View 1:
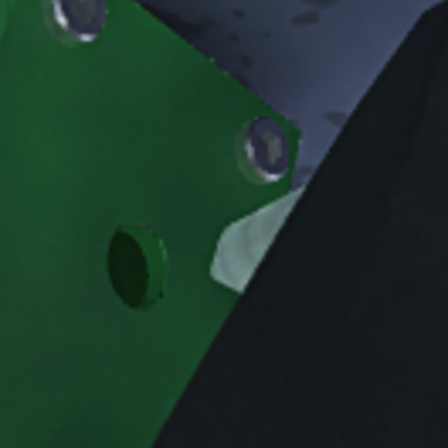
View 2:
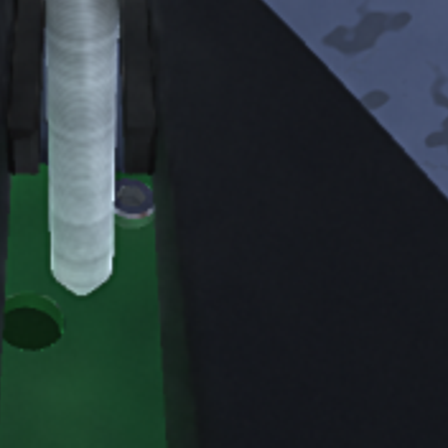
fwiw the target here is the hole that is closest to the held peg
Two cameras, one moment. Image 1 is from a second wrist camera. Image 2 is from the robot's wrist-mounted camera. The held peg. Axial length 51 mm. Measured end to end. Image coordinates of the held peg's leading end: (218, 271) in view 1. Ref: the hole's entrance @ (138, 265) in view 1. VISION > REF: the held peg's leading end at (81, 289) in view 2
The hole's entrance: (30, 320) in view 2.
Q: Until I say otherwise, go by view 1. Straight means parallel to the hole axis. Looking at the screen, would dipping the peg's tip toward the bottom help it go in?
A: No
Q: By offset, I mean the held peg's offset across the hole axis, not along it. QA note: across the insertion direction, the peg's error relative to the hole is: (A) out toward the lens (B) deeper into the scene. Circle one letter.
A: B
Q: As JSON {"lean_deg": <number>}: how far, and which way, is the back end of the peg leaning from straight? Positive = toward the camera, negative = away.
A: {"lean_deg": 6}
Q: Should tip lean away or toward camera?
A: toward
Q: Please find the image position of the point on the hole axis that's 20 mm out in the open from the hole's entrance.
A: (329, 196)
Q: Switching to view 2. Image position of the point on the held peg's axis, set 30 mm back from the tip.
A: (81, 31)
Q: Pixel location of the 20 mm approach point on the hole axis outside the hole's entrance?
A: (57, 169)
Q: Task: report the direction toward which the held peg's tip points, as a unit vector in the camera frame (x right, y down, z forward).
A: [-0.01, 0.80, 0.60]
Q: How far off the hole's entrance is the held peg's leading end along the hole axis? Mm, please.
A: 4.9 mm
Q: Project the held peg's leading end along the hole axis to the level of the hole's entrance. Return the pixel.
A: (74, 322)
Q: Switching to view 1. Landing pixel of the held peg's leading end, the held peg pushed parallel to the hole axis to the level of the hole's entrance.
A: (174, 286)
